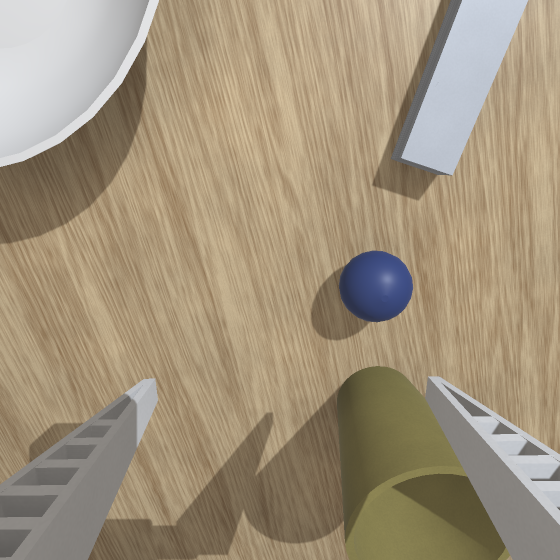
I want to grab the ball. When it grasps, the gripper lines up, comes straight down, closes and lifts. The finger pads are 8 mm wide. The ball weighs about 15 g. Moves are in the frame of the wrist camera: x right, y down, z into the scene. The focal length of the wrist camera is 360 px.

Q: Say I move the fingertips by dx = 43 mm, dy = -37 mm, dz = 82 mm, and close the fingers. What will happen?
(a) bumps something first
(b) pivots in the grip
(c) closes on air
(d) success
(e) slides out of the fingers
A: d

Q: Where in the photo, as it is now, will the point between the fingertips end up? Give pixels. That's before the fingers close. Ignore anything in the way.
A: [366, 273]

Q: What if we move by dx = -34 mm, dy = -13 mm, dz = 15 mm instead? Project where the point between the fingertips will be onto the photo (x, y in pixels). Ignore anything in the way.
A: [195, 340]

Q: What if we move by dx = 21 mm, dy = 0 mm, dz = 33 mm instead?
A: [340, 363]
